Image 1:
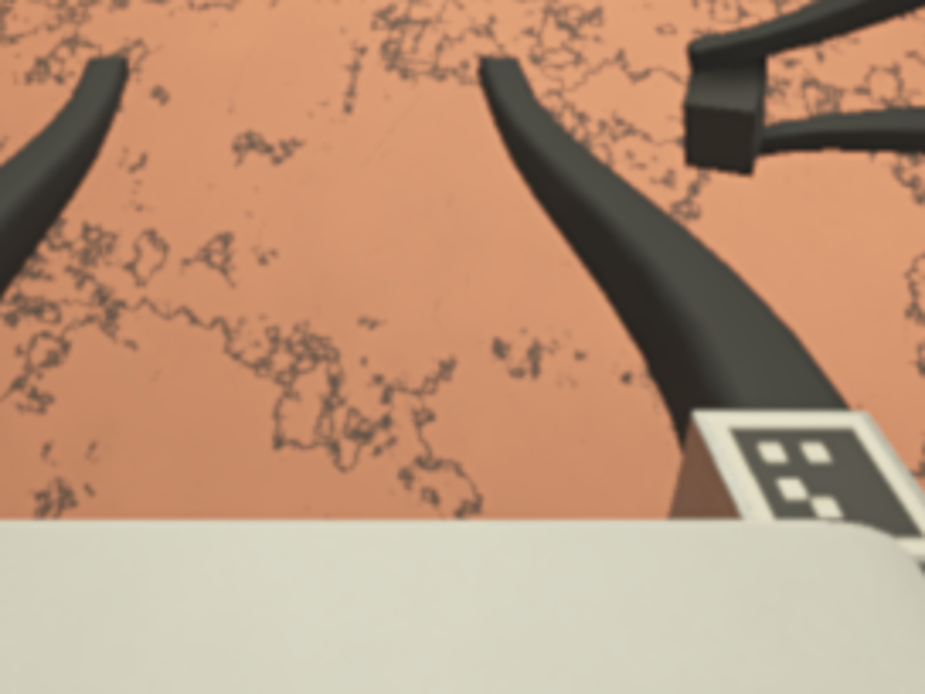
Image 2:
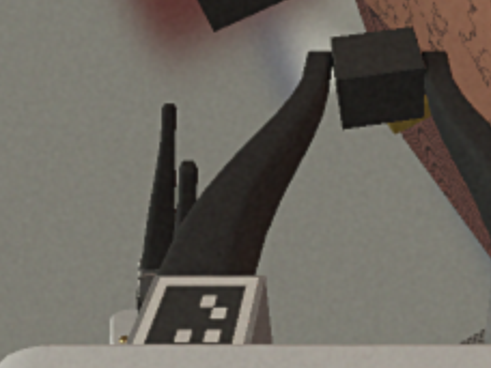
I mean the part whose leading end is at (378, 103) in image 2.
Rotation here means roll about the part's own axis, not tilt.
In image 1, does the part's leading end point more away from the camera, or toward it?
toward
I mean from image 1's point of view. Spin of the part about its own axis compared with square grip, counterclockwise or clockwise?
clockwise
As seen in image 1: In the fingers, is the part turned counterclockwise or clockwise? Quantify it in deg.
clockwise, 10 degrees
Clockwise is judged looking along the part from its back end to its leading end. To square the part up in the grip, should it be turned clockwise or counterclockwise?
clockwise
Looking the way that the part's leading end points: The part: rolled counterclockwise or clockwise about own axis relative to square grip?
counterclockwise
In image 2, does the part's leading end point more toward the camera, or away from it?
away
